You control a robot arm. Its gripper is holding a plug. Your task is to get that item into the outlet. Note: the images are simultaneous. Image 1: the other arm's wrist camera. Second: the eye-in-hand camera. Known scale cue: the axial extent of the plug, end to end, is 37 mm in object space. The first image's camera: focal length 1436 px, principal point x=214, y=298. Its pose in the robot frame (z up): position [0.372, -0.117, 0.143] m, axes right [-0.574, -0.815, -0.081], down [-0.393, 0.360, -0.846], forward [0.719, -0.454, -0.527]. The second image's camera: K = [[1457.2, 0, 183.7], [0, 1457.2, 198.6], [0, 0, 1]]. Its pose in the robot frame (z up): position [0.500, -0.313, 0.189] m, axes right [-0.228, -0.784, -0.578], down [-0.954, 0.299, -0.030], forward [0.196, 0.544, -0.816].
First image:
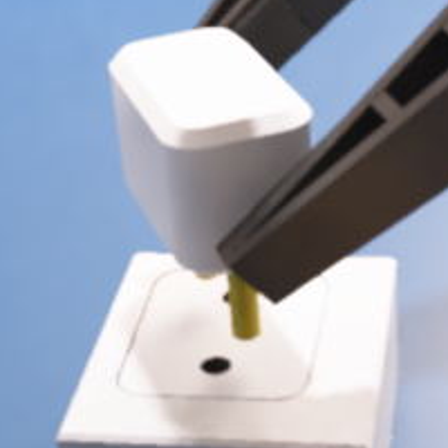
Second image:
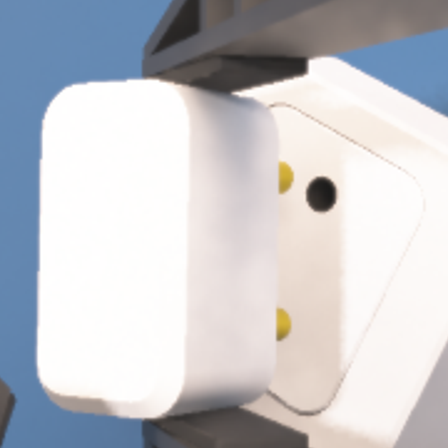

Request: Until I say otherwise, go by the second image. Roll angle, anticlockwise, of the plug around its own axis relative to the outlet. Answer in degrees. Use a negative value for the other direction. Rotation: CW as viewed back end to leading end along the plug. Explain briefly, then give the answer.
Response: Across its leading end, its midline runs from x=278, y=340 to x=281, y=161
Matched to the outlet, that would run from x=244, y=327 to x=317, y=171
So it's rolled about 28° anticlockwise
Answer: 28

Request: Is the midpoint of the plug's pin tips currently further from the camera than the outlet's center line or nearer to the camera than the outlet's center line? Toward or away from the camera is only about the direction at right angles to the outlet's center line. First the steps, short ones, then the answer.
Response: The second image: leading end at x=280, y=250, outlet at x=291, y=258
The first image: leading end at x=226, y=304, outlet at x=226, y=330
Let g be the gap along the axis, d the offset away from the second image's camera, and s the offset downward in the second image
s ≈ -1.0 mm
In the second image it looks 1.5 mm out along the axis: 0.52 g + 0.86 d = 1.5
In the first image it looks 3.9 mm out along the axis: 0.84 g - 0.16 d - 0.52 s = 3.9
Solving: g = 3.9 mm, d = -0.6 mm
Answer: nearer

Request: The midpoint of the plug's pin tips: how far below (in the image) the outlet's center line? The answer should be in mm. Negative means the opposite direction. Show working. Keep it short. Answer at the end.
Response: Leading end at x=280, y=250, outlet at x=291, y=258
Gap along the axis ≈ 3.9 mm
Pushed straight in, it lands at x=295, y=250
Its miss has a component of 7.2 px toward the top of the picture
Scale that way ≈ 7.56 px/mm
Offset = 7.2 / 7.56 = 1.0 mm
Answer: -1.0

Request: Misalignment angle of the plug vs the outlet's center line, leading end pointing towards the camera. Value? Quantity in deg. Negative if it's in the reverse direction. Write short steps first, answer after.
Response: Leading end at x=280, y=250
30 mm back along its center line: x=140, y=248
If it were straight, that would be at x=141, y=250
The difference has a component of 1.1 px further from the camera
At about 7.05 px/mm, that's 1.1 / 7.05 = 0.2 mm
Its back end leans asin(0.2 / 30) = 0° that way
Answer: 0
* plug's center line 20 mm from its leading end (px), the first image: x=215, y=186
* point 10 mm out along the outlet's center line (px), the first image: x=221, y=273
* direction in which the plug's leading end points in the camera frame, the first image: [0.09, 0.85, 0.52]
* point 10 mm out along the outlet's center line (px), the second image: x=250, y=258
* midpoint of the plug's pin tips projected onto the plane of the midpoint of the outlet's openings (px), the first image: x=228, y=325

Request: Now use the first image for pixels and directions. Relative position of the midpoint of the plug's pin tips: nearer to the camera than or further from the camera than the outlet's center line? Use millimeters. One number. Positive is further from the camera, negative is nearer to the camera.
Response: 1.1

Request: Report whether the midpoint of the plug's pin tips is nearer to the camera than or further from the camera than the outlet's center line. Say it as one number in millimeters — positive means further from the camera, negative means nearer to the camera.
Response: 1.1
